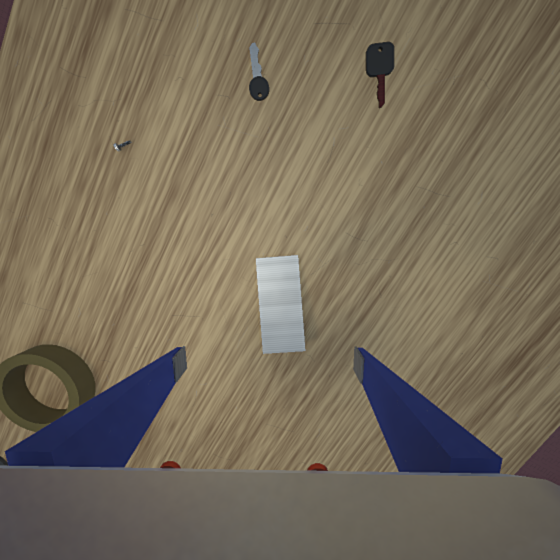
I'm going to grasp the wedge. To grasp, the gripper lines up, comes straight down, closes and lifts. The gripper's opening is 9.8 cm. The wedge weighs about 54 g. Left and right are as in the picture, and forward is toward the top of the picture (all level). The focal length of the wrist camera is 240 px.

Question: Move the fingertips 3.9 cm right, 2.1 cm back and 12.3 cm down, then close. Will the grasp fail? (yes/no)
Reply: yes

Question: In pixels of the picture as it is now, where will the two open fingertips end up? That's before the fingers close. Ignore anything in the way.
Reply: (268, 318) and (357, 318)
